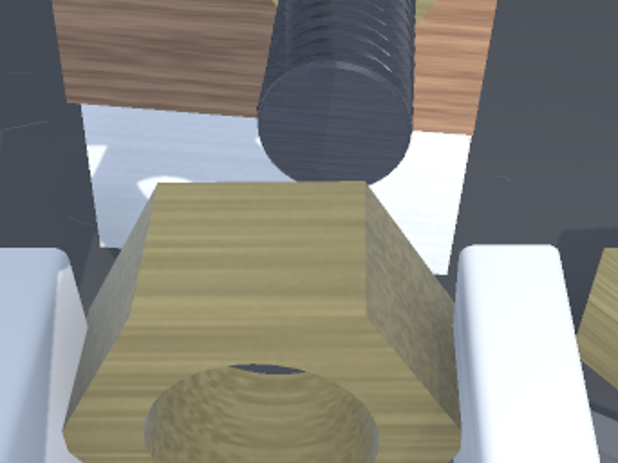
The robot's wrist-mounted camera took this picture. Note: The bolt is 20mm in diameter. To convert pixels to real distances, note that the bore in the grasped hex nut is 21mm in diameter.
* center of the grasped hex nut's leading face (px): (272, 306)
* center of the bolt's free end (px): (334, 132)
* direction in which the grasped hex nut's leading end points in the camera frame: [0.02, -0.72, 0.69]
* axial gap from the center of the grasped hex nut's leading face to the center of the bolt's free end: 33.1 mm
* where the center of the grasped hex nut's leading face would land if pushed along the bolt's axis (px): (300, 118)
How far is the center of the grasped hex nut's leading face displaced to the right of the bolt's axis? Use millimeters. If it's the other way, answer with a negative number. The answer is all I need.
-4.3
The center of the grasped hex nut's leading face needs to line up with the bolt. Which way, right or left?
right
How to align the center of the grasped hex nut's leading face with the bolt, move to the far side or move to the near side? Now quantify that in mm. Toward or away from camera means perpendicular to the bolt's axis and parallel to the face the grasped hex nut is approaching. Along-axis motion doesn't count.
far side, 1.3 mm
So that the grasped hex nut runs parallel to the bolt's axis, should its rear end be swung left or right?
left
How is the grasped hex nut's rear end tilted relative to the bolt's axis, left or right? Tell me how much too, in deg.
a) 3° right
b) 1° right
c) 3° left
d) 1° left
a
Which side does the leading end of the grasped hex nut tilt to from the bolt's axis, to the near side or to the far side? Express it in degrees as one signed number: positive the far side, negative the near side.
-1
